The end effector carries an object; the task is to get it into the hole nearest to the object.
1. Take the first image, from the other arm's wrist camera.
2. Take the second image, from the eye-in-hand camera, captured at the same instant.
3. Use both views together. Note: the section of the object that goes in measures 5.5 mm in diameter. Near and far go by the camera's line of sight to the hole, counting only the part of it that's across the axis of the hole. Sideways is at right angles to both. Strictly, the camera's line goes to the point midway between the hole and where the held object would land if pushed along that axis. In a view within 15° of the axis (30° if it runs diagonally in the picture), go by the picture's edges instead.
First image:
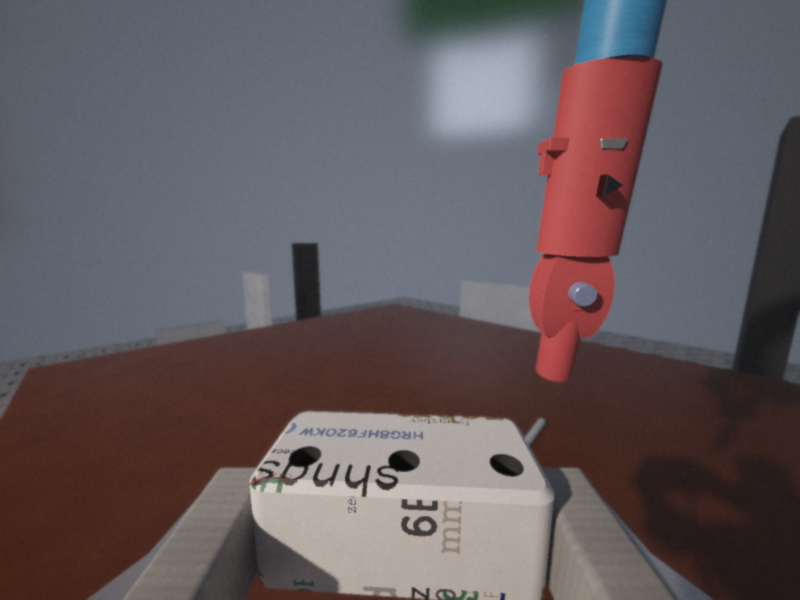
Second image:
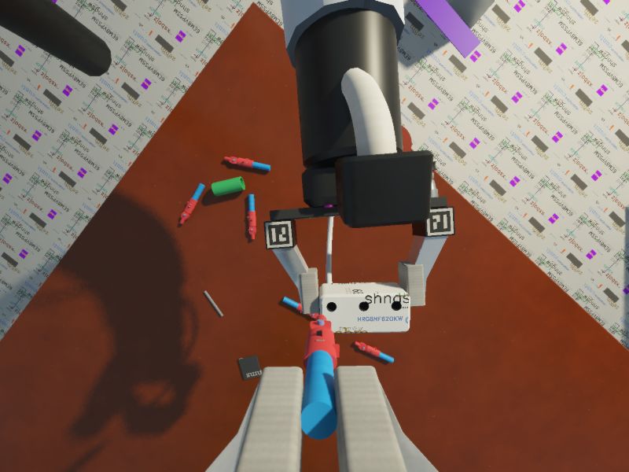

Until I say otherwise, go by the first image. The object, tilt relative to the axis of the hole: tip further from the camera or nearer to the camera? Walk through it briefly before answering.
If it were straight, the object would be seen about 69° from end-on
It's seen about 62° from end-on
Its rear end leans 69 - 62 = 7° nearer to the camera, so its tip points further from the camera
Answer: further
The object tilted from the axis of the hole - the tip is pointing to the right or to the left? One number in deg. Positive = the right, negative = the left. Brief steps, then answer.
Tip at x=553, y=373
30 mm back along its center line: x=589, y=182
If it were straight, that would be at x=571, y=186
The difference has a component of 15.5 px to the right
At about 7.98 px/mm, that's 15.5 / 7.98 = 1.9 mm
Its rear end leans asin(1.9 / 30) = 4° that way, so its tip points to the left
Answer: -4
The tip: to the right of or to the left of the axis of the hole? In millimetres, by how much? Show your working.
Tip at x=553, y=373, hole at x=506, y=464
Gap along the axis ≈ 18.6 mm
Pushed straight in, it lands at x=544, y=471
Its miss has a component of 38.9 px to the right
Scale that way ≈ 6.16 px/mm
Offset = 38.9 / 6.16 = 6.3 mm
Answer: 6.3 mm right
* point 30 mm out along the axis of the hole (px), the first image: x=517, y=304
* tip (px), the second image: x=321, y=319
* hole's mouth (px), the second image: x=331, y=306
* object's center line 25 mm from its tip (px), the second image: x=320, y=340
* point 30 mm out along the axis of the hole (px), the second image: x=334, y=333
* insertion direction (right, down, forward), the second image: [0.02, -0.12, 0.99]
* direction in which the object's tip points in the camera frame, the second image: [0.04, 0.02, 1.00]
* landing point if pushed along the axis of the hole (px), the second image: x=320, y=304
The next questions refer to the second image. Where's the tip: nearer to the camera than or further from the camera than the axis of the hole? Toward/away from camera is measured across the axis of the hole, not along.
nearer
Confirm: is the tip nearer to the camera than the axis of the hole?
yes
